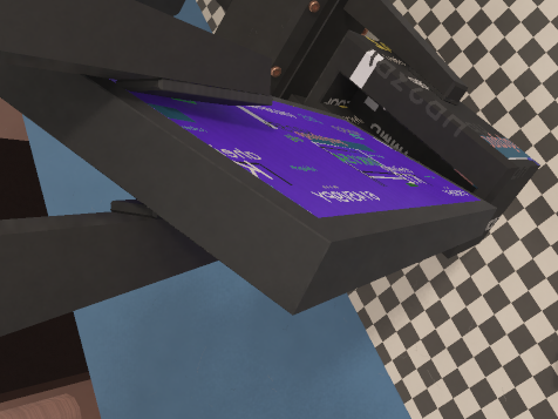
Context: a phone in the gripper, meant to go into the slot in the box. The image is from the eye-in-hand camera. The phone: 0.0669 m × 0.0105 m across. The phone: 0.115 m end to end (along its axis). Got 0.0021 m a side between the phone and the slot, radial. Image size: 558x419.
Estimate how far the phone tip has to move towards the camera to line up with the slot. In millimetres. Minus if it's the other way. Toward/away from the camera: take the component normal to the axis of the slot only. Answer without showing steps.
-9.8

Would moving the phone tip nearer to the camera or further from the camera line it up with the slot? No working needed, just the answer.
Further

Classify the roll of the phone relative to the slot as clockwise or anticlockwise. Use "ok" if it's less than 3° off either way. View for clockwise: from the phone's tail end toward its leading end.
Anticlockwise

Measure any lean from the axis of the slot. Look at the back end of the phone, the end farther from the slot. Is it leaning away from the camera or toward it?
Toward it

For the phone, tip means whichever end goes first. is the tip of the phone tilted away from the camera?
yes

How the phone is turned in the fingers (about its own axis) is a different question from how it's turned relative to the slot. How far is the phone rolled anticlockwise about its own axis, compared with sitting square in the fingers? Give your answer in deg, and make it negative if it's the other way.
-26

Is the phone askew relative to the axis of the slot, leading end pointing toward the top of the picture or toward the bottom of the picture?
Down

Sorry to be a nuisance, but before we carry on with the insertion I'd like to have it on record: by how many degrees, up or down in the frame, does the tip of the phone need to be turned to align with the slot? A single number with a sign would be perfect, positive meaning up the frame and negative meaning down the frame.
+3°

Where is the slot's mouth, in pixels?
[392, 142]

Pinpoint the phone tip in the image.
[407, 172]

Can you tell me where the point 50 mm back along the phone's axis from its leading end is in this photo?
[341, 167]

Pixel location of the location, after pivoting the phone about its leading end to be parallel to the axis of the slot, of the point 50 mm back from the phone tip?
[322, 178]

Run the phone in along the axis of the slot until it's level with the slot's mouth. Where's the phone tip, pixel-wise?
[416, 172]
